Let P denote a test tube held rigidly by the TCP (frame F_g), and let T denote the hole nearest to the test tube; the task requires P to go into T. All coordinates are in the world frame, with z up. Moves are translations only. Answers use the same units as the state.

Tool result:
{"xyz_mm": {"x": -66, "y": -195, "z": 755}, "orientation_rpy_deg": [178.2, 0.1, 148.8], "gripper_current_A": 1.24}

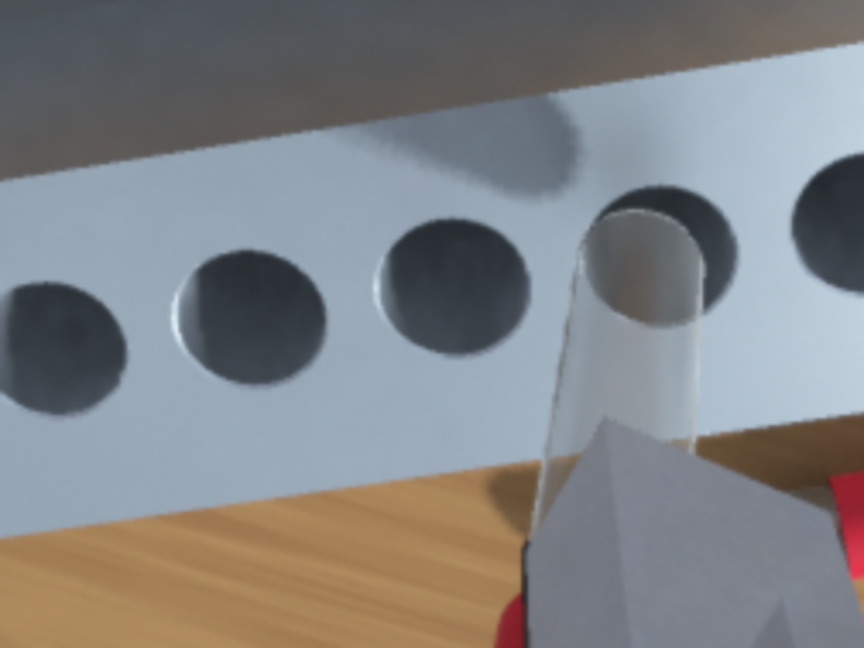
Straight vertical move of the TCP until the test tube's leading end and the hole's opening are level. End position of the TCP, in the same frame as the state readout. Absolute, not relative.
{"x": -66, "y": -195, "z": 747}
